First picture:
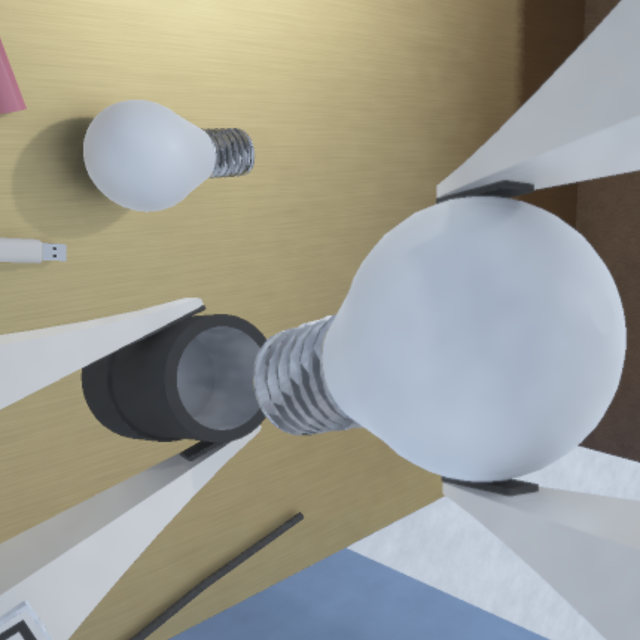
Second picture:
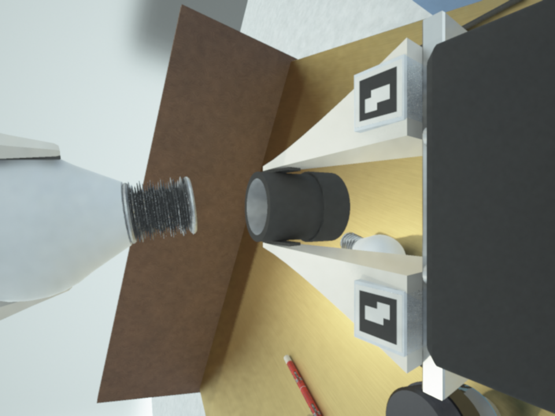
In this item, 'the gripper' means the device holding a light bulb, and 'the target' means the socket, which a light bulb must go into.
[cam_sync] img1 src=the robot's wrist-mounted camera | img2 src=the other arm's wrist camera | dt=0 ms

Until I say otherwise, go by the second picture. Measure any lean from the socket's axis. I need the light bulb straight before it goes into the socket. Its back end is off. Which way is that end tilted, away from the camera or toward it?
Away from the camera.
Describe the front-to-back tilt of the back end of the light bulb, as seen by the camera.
Leaning away from the camera
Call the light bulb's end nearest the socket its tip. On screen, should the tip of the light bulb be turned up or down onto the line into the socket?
down
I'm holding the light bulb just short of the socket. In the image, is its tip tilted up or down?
Up
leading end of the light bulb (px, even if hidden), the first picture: (296, 383)
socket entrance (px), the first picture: (224, 378)
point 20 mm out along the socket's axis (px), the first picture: (271, 378)
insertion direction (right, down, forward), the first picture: [-0.77, 0.00, 0.64]
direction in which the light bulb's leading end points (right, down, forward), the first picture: [-0.76, 0.15, 0.63]
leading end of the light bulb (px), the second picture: (192, 204)
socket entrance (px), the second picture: (256, 206)
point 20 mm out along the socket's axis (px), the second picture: (214, 206)
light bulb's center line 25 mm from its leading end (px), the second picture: (129, 213)
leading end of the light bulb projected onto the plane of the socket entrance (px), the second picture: (256, 205)
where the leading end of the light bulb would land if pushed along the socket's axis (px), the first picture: (224, 381)
